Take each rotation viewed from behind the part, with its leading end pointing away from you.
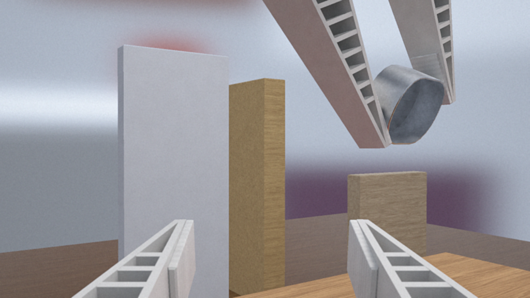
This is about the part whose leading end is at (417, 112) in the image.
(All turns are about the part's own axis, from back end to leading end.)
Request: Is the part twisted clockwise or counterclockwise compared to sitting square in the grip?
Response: Counterclockwise

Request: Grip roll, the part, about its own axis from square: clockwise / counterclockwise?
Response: Counterclockwise
